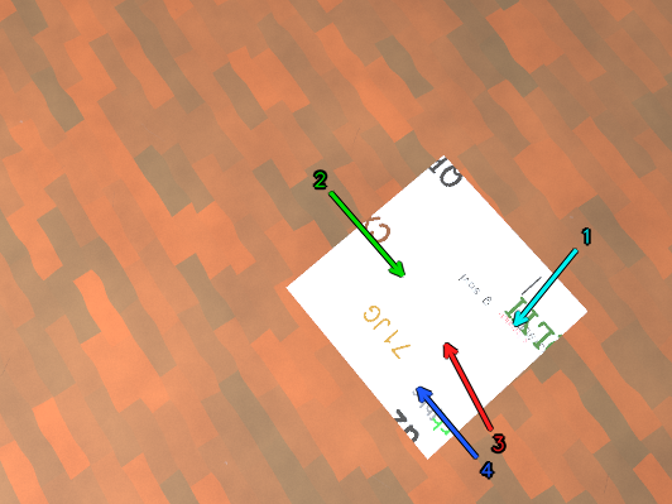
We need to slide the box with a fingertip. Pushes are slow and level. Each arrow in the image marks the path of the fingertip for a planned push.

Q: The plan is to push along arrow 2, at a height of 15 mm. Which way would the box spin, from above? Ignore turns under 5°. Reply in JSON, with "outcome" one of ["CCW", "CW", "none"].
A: {"outcome": "none"}
